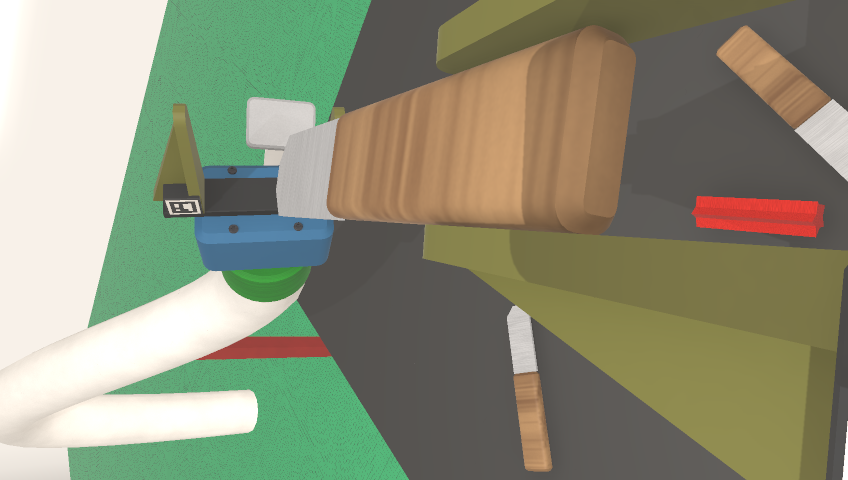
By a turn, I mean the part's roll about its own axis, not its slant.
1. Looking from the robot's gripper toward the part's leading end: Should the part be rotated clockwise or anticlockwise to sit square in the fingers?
anticlockwise
